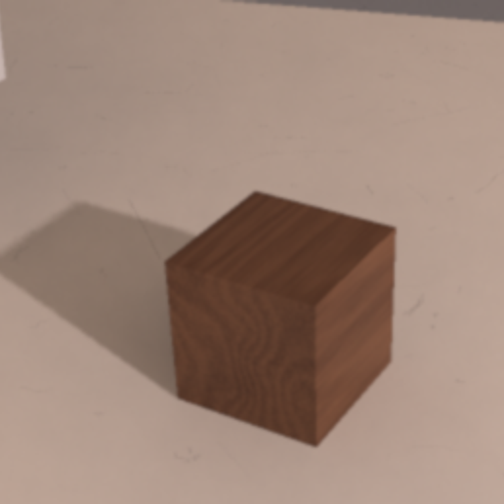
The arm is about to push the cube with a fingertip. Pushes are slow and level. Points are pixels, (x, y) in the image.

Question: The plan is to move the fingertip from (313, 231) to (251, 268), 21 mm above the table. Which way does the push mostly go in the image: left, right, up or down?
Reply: left

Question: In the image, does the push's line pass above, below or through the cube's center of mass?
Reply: Above it

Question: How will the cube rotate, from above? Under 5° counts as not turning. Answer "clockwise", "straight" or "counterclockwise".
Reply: counterclockwise
